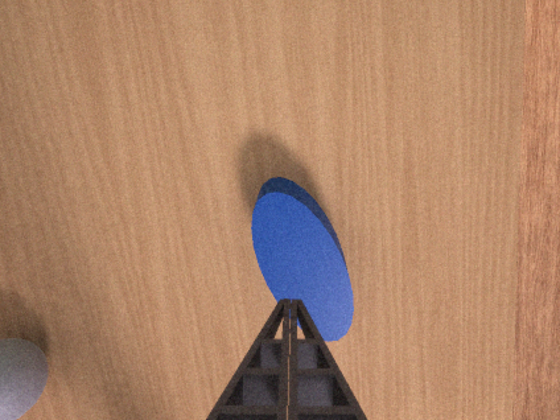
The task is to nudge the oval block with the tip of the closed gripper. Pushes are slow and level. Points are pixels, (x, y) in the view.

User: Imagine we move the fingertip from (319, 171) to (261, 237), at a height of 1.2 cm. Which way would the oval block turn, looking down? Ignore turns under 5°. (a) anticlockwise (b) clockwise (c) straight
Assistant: a
